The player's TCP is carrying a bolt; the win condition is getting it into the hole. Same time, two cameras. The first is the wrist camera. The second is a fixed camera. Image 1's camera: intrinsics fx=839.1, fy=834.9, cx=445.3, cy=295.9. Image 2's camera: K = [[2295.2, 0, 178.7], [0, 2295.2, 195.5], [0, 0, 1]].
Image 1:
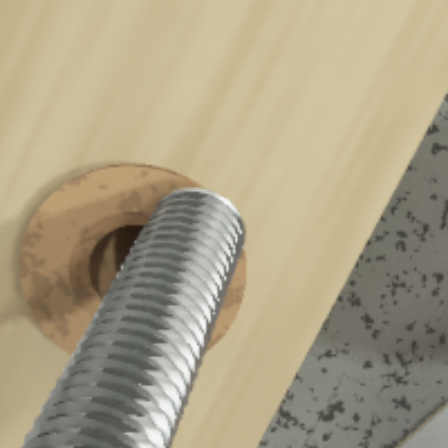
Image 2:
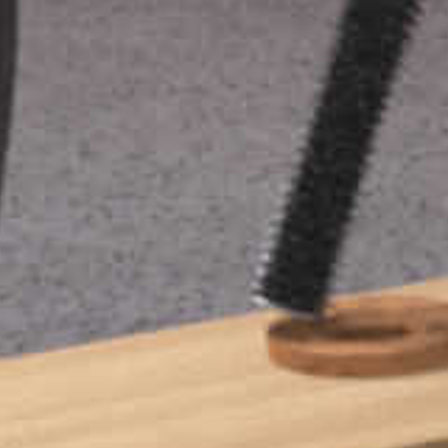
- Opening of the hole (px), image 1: (135, 273)
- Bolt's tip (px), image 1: (200, 225)
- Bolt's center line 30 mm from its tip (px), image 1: (129, 382)
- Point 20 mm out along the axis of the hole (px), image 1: (105, 313)
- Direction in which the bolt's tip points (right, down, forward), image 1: [0.00, -0.59, 0.81]
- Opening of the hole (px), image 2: (371, 324)
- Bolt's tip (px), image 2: (286, 312)
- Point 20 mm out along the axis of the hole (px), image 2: (360, 176)
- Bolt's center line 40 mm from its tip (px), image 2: (376, 23)
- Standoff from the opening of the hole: 0.23 cm
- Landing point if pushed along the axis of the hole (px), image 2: (288, 329)
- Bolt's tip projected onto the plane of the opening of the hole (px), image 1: (202, 222)
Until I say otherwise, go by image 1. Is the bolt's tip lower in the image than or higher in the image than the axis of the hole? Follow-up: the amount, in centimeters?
Higher, 0.65 cm
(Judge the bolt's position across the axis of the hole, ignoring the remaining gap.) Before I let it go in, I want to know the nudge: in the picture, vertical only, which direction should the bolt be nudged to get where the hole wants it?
Down
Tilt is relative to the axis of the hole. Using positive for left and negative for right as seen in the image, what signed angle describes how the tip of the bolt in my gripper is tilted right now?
-10°
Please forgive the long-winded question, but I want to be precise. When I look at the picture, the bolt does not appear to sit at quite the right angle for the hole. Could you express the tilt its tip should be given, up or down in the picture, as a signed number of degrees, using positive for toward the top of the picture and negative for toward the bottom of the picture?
-22°
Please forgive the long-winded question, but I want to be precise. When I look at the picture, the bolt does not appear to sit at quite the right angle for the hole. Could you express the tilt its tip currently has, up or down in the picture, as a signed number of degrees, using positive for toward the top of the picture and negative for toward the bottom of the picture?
+22°
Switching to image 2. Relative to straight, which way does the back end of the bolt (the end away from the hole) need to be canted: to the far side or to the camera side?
Camera side
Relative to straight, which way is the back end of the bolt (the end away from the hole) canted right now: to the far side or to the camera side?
Far side
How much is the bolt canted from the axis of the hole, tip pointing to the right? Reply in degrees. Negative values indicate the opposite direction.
-21
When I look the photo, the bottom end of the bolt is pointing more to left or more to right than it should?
left
